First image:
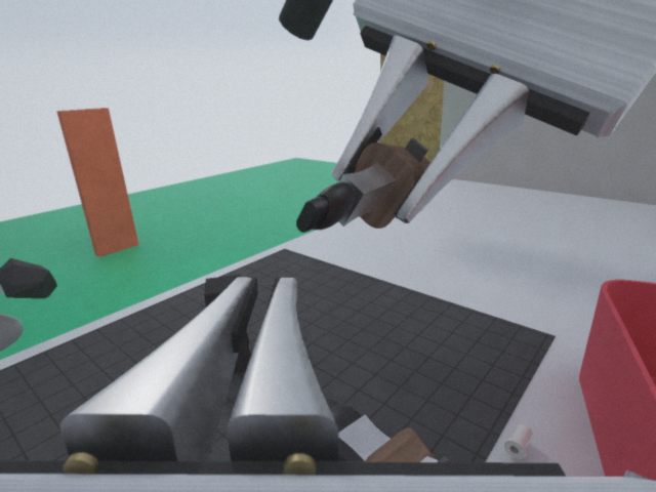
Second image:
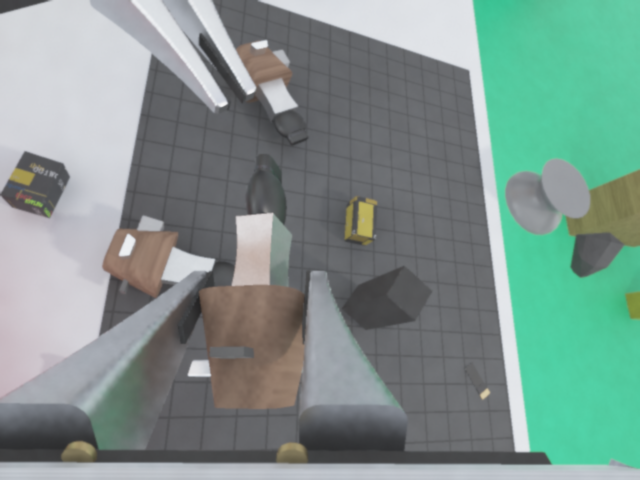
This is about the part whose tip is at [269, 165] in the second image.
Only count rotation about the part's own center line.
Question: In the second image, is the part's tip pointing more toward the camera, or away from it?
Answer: Away
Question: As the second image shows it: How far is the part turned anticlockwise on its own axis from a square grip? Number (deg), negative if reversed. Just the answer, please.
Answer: 14
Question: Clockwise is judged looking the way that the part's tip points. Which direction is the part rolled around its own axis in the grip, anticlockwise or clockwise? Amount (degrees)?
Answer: 14° anticlockwise
